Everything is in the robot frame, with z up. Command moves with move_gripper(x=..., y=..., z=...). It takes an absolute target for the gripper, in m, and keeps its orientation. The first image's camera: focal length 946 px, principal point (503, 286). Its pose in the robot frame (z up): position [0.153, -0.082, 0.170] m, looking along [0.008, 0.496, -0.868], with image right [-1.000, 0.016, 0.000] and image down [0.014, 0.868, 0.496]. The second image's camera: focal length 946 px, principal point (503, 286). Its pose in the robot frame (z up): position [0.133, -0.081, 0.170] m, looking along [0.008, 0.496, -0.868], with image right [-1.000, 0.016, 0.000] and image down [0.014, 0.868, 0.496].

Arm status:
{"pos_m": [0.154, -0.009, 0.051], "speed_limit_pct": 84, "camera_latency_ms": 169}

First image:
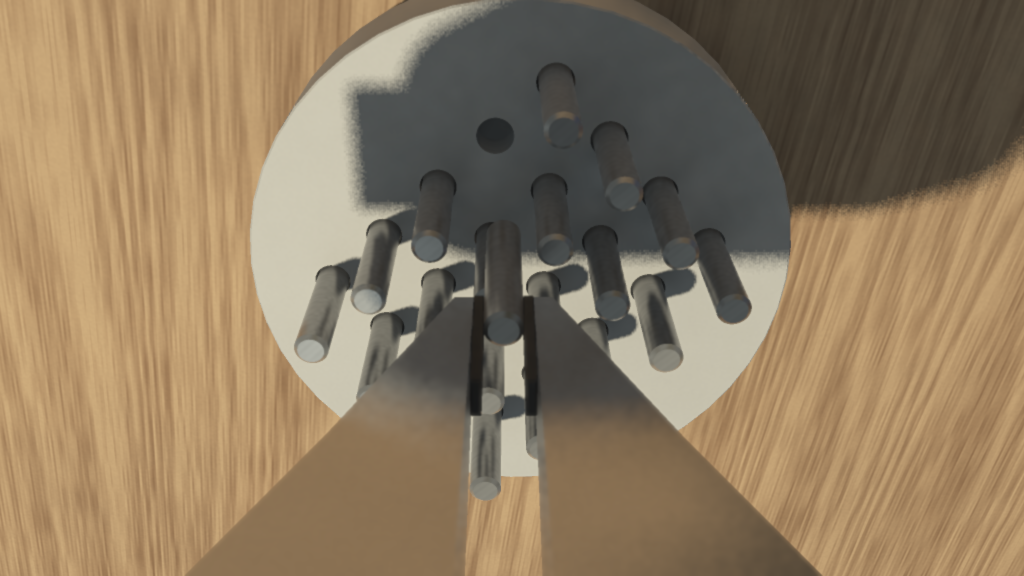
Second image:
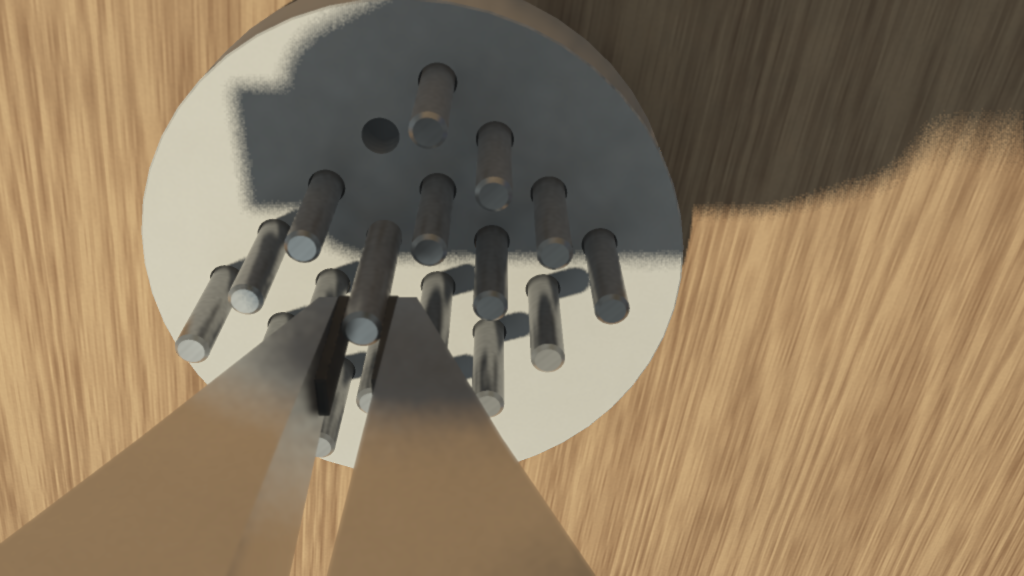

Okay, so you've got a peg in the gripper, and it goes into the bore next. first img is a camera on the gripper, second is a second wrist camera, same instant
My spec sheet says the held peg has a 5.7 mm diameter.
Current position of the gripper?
[0.154, -0.009, 0.051]
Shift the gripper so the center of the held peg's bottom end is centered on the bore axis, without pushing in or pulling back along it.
move_gripper(x=0.155, y=-0.021, z=0.051)
